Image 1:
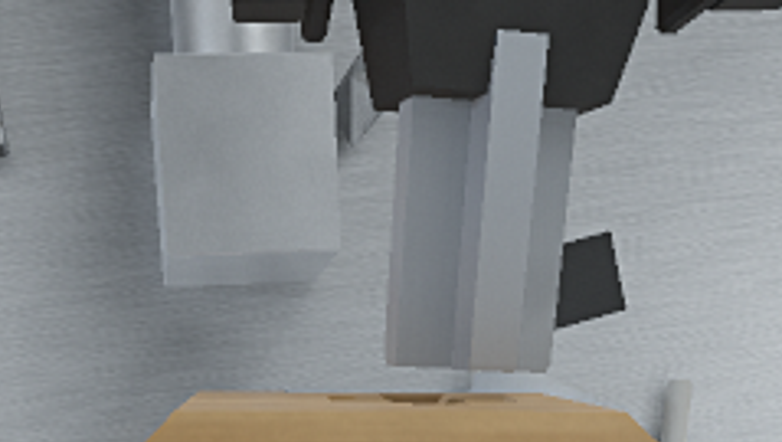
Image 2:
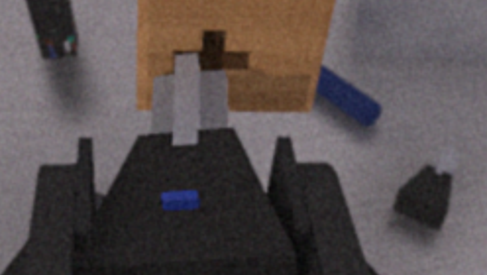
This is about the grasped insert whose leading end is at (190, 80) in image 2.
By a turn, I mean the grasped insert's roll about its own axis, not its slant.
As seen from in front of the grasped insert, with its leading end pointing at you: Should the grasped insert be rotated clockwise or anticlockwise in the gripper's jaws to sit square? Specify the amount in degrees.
10 degrees anticlockwise

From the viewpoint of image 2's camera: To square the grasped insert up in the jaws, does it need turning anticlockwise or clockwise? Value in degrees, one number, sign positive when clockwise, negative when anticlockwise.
10
